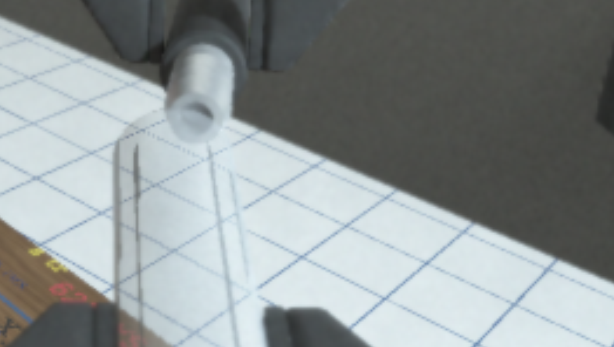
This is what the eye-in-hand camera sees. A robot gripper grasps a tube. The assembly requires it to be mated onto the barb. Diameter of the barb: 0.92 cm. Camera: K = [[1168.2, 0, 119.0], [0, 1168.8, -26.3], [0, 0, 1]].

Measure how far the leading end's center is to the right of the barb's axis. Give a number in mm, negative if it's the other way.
-2
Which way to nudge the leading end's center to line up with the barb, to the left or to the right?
Right
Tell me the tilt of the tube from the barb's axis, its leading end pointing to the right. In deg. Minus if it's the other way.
-9
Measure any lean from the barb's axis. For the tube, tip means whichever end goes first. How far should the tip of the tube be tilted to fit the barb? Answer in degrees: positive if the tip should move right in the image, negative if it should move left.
+9°
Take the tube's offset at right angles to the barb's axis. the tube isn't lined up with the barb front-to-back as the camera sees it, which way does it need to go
forward, toward the camera
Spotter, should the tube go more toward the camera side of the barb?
Yes
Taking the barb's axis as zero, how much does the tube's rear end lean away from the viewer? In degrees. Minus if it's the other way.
12
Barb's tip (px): (195, 118)
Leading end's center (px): (172, 158)
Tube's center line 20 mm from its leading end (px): (182, 264)
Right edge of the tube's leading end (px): (231, 164)
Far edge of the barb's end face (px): (191, 144)
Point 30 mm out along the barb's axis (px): (181, 209)
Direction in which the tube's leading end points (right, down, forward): [-0.01, -0.43, 0.90]
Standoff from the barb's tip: 12 mm
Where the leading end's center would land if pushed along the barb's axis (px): (178, 126)
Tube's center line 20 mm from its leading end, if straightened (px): (159, 225)
